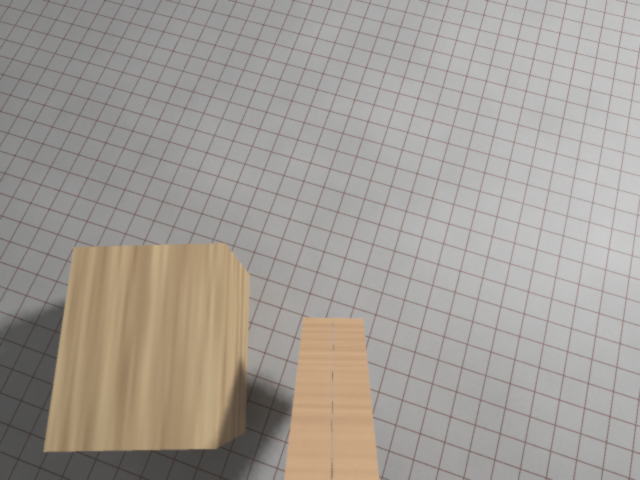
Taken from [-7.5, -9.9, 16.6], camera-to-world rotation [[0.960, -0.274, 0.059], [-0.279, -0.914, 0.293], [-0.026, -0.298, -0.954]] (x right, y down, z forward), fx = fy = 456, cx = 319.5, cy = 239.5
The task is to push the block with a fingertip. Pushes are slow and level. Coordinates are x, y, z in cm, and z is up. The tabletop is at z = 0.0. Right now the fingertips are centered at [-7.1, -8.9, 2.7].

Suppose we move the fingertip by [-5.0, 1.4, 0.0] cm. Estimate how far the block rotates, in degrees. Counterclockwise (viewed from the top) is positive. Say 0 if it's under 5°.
0

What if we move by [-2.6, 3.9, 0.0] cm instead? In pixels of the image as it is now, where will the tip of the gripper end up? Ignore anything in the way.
[219, 248]

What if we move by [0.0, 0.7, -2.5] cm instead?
[326, 328]
